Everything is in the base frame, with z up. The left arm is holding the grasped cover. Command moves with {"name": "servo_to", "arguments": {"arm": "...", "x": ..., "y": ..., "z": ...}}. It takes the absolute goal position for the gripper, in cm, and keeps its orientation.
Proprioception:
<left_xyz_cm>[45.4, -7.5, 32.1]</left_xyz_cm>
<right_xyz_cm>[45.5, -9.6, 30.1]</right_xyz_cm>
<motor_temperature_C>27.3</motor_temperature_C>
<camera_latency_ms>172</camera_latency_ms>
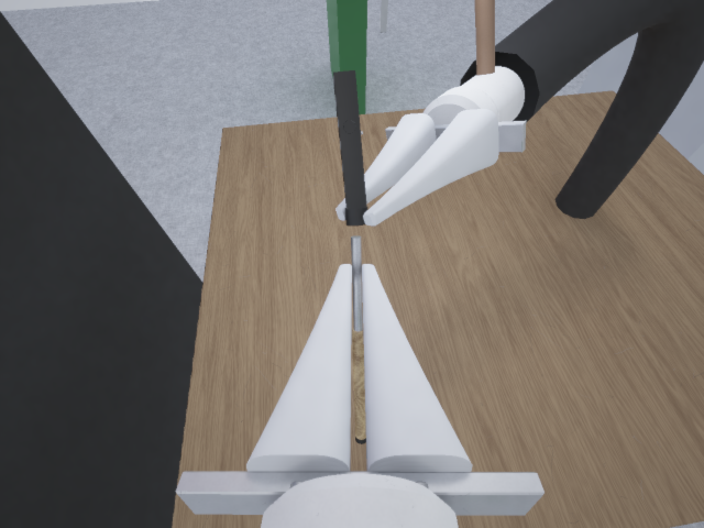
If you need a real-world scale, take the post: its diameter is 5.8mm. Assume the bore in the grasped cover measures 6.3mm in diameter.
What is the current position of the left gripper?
[45.4, -7.5, 32.1]
